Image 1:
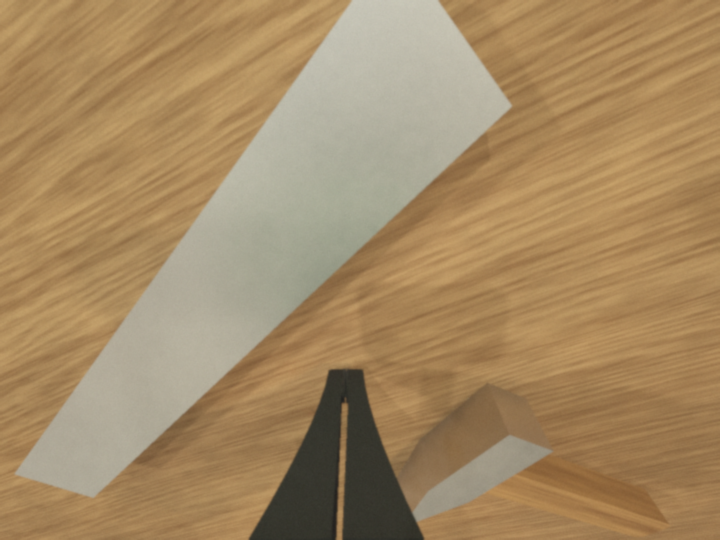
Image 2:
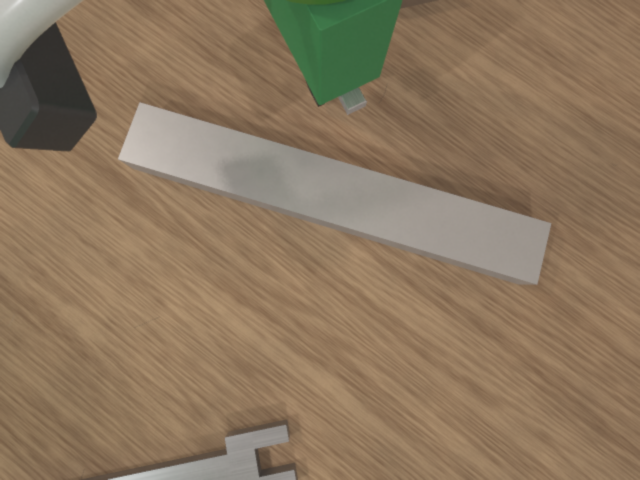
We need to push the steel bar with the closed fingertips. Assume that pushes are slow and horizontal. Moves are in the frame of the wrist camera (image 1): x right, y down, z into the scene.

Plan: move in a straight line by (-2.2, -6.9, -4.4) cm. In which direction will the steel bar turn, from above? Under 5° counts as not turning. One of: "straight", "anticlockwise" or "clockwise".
anticlockwise

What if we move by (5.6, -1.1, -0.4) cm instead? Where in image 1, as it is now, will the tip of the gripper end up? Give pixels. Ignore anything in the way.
(471, 349)

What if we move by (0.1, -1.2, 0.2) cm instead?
(348, 344)

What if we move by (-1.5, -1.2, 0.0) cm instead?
(313, 345)
